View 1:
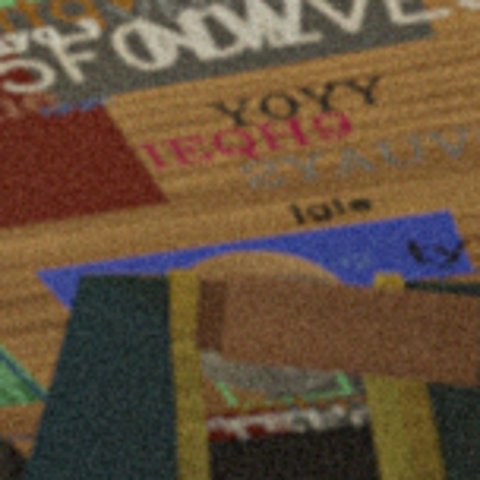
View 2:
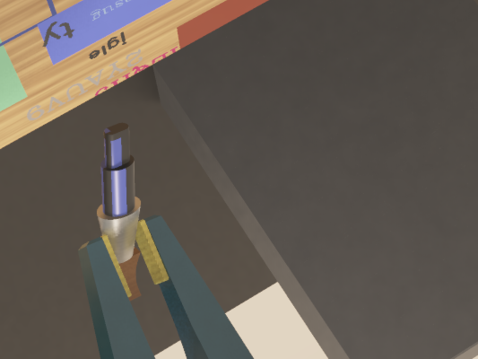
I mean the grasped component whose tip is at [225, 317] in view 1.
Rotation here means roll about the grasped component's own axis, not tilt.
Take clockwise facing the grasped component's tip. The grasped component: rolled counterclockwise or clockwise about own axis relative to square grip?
Counterclockwise
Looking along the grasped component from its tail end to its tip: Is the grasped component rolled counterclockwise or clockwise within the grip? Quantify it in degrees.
Clockwise, 4 degrees
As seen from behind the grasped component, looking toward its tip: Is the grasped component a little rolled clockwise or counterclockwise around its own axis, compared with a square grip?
Clockwise
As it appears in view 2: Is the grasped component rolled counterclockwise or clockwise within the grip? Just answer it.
Counterclockwise
